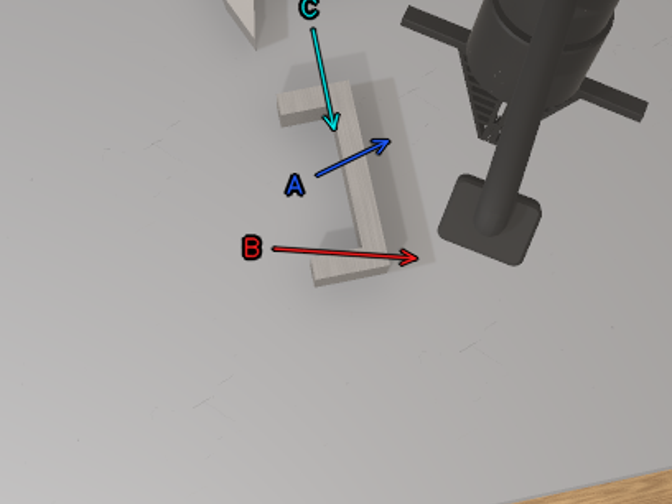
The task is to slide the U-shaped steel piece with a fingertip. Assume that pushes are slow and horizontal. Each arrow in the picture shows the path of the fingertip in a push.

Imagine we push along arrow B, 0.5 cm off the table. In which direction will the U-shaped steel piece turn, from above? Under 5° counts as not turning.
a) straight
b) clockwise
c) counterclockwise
c
